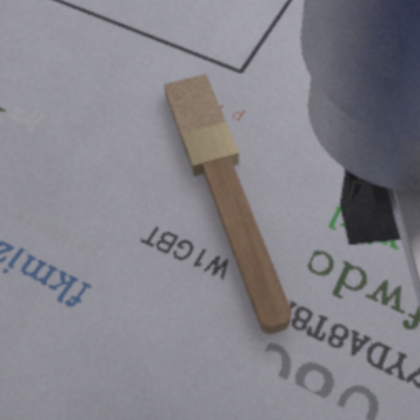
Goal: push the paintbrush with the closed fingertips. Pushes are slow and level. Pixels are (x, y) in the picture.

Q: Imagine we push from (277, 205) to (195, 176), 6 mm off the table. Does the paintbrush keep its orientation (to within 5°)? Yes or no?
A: No
